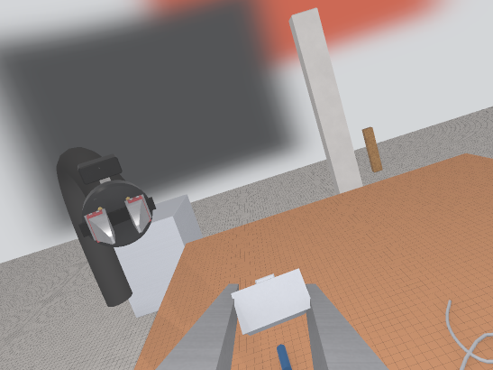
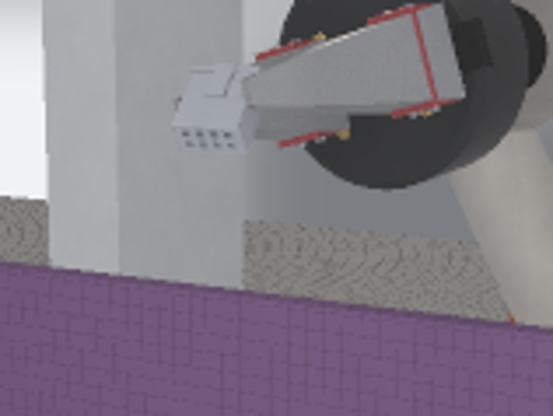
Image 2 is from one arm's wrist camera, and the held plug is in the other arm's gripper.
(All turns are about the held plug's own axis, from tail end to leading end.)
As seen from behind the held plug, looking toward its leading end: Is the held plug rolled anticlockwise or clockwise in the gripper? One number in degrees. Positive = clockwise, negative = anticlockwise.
-20
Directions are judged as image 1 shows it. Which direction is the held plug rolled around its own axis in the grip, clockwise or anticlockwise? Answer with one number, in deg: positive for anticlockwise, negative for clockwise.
20
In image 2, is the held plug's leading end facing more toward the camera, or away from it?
toward
